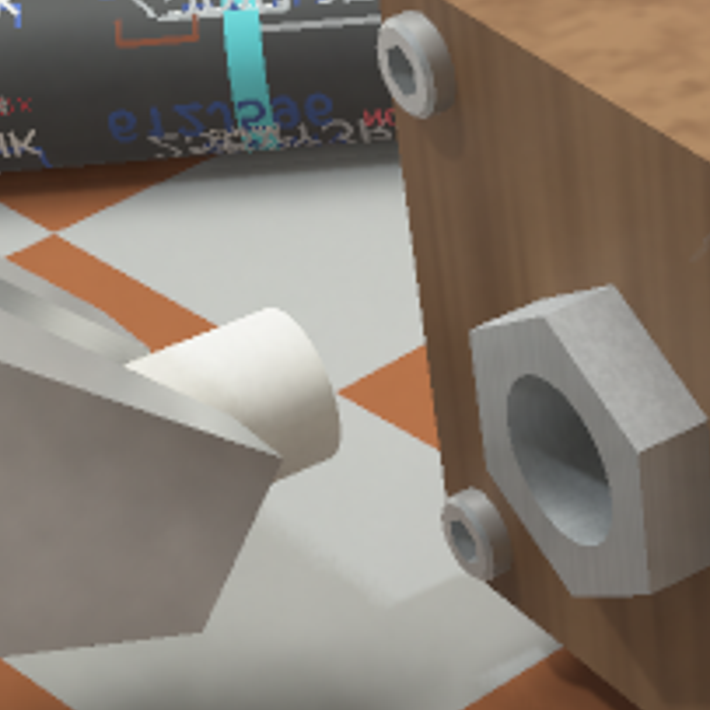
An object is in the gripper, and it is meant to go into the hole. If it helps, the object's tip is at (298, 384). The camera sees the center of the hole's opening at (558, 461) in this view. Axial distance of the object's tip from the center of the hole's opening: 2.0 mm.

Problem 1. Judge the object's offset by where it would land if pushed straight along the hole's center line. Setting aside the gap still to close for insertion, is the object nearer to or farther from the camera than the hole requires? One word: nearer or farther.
farther
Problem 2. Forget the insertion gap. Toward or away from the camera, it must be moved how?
Toward the camera
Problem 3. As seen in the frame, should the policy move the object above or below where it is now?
Below
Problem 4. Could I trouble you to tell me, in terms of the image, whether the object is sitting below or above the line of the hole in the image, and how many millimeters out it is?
Above, 12 mm
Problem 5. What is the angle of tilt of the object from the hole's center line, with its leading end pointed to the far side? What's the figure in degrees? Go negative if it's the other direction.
0
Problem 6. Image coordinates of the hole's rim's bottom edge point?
(595, 545)
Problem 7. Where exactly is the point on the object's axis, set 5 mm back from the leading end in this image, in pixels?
(238, 408)
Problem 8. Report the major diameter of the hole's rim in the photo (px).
185 px
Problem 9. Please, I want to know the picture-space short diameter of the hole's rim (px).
79 px
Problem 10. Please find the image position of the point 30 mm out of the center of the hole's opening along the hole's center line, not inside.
(155, 645)
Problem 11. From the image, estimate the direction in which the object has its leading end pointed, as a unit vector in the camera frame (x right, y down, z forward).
[0.80, -0.41, 0.43]
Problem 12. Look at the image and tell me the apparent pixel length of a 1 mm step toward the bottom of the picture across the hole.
15.5
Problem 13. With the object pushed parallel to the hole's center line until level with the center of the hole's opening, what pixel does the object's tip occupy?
(321, 374)
